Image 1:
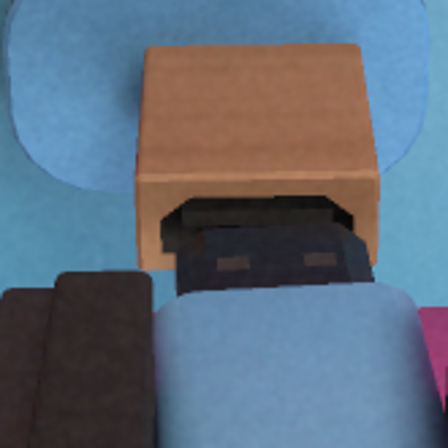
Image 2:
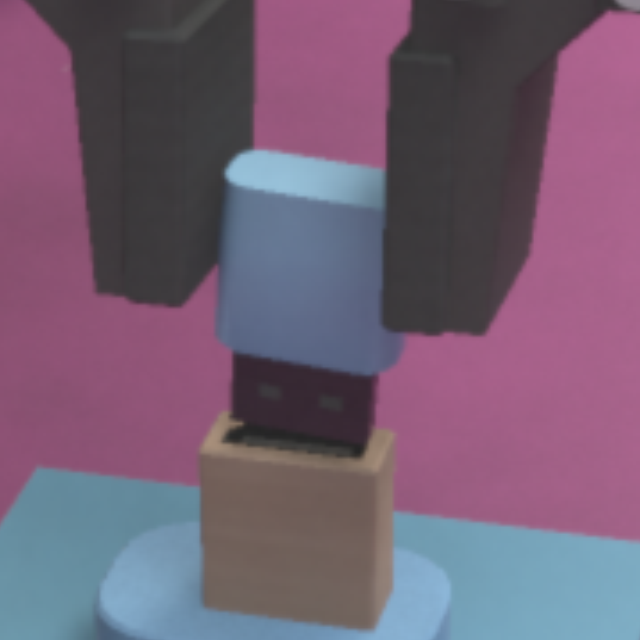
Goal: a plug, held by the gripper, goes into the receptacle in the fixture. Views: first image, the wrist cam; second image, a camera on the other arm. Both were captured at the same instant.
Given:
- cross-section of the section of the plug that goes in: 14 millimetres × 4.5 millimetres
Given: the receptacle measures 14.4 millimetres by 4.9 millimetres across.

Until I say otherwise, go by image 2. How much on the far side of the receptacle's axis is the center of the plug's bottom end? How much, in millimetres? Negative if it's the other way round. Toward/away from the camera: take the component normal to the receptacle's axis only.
-0.7
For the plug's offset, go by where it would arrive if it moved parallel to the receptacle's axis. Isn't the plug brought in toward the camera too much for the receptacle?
Yes
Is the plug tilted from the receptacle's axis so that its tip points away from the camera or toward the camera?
away
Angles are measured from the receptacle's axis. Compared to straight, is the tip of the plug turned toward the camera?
No
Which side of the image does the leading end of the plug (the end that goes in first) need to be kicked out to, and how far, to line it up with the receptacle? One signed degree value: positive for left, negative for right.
-4°
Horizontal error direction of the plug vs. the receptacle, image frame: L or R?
R
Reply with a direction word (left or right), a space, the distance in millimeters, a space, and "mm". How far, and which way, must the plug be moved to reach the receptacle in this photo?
left 0.7 mm
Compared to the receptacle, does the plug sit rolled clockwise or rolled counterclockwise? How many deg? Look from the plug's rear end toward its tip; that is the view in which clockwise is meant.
1° clockwise
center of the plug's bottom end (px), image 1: [270, 248]
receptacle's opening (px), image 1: [257, 224]
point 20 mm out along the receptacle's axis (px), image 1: [264, 416]
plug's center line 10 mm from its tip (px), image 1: [284, 342]
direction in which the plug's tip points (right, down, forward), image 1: [-0.10, -0.39, 0.92]
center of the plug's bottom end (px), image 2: [303, 423]
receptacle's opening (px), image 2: [296, 439]
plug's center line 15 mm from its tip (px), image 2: [313, 290]
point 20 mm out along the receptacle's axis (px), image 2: [295, 258]
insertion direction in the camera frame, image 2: [0.06, 0.84, 0.53]
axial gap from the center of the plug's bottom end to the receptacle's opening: 2.3 mm
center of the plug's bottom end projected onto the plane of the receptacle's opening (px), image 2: [303, 442]
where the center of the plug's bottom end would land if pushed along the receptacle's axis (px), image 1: [269, 230]
